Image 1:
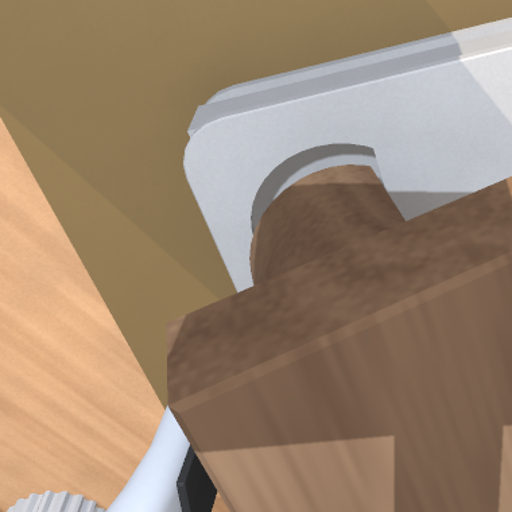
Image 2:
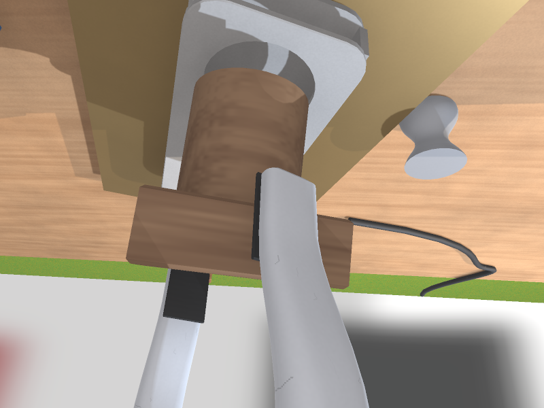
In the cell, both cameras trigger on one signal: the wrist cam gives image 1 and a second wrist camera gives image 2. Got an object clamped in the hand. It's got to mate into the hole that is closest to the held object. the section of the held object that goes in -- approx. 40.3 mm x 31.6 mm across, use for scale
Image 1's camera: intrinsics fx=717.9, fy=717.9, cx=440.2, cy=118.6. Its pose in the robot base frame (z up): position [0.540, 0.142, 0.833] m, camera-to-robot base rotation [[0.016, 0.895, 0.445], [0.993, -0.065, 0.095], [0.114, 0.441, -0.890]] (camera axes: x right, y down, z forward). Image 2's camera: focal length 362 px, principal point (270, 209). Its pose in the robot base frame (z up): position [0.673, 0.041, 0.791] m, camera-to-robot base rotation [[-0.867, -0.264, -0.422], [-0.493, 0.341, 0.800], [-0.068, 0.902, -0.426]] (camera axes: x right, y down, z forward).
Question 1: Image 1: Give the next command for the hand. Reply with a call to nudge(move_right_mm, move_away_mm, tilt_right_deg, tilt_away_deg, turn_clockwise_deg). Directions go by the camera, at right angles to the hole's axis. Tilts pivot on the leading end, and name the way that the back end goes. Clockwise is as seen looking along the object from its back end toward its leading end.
nudge(-0.4, -2.2, -13, 6, 2)
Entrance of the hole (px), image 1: (342, 221)
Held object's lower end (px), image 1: (343, 248)
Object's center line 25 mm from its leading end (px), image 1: (372, 314)
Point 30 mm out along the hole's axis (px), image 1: (340, 311)
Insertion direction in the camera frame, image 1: [-0.11, -0.44, 0.89]
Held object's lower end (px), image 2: (251, 101)
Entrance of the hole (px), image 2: (259, 88)
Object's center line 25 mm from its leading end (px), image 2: (242, 168)
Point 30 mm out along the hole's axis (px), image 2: (251, 157)
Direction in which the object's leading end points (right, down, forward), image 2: [0.12, -0.97, 0.19]
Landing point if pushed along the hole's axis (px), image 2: (253, 86)
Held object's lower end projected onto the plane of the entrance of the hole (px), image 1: (343, 230)
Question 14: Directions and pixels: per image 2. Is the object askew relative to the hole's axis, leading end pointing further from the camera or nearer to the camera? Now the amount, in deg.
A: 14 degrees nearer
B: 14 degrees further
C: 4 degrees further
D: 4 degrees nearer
A
